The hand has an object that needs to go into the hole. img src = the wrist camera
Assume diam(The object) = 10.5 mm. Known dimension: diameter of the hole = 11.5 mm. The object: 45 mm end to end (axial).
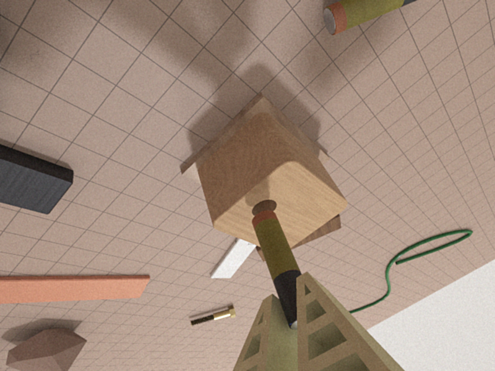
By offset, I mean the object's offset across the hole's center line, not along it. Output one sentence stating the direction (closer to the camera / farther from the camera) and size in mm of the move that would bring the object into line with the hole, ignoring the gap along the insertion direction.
Move it 4.1 mm farther from the camera.
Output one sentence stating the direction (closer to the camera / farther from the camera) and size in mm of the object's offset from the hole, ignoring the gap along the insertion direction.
The object is 4.1 mm closer to the camera.
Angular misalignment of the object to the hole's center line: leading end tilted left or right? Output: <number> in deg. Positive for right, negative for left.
1
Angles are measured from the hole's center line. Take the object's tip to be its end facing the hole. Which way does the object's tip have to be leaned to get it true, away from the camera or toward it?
Toward
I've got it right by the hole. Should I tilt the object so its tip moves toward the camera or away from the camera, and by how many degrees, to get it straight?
Tip toward the camera, 2°
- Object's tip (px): (263, 218)
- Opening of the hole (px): (264, 208)
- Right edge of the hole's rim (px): (276, 203)
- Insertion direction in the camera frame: [-0.29, -0.70, 0.65]
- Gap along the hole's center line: 0.74 cm
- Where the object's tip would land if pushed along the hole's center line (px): (258, 205)
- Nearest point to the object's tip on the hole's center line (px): (270, 221)
